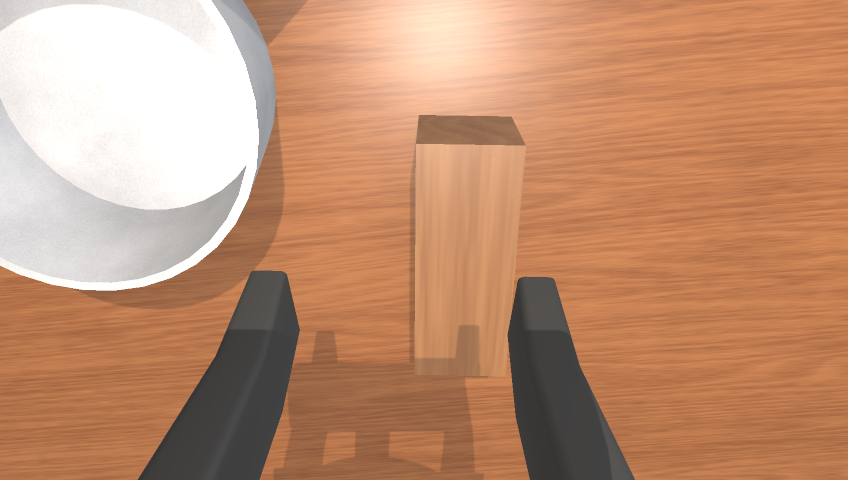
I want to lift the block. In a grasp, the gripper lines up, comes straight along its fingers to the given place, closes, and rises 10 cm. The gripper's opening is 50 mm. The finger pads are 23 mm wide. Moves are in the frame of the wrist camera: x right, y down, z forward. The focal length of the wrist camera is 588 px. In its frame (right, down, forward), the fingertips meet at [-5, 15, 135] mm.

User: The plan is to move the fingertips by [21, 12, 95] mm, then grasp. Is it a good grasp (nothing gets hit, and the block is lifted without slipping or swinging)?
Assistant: No
